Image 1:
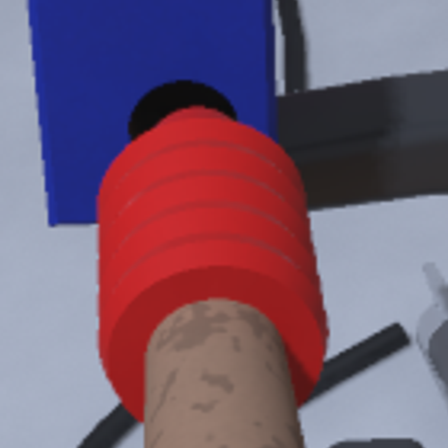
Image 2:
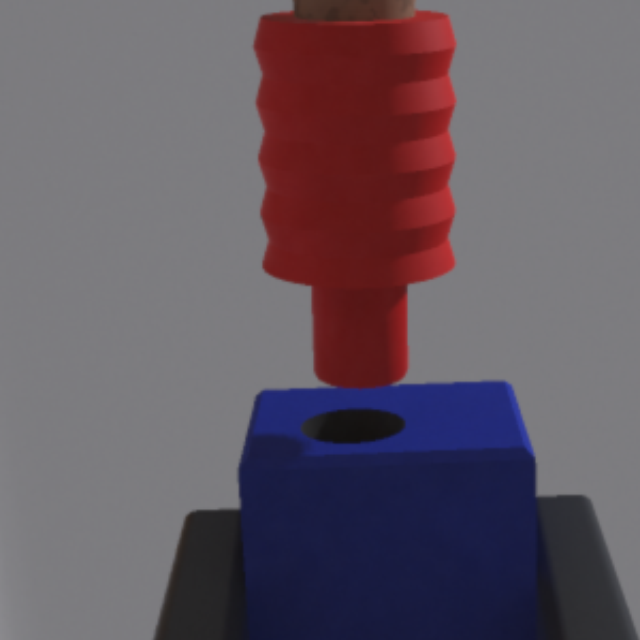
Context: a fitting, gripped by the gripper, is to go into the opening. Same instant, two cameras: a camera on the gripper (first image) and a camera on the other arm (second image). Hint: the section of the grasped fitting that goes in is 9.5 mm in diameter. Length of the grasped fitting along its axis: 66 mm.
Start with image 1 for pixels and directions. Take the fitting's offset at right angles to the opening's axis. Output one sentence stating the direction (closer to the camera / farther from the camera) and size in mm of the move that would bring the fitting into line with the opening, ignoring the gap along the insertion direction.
Move it 1.1 mm farther from the camera.
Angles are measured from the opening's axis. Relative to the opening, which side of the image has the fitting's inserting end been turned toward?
Left
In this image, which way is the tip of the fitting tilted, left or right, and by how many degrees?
Left, 2 degrees
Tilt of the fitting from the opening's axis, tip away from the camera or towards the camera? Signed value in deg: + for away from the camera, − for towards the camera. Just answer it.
1
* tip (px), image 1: [196, 149]
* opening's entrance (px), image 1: [183, 129]
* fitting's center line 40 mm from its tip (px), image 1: [218, 393]
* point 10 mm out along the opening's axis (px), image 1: [184, 181]
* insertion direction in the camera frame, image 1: [-0.03, -0.52, 0.85]
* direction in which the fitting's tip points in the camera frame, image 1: [-0.06, -0.50, 0.86]
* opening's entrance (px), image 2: [353, 425]
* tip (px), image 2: [361, 373]
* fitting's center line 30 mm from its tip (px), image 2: [355, 70]
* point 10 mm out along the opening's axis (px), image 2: [348, 331]
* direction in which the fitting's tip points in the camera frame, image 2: [0.00, 0.95, 0.32]
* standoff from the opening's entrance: 5.9 mm
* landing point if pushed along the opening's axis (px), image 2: [363, 428]
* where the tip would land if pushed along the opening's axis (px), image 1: [195, 119]
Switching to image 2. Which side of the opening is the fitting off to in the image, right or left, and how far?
Right, 1.0 mm
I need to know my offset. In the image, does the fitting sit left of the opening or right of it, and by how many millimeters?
Right of it, 1.0 mm
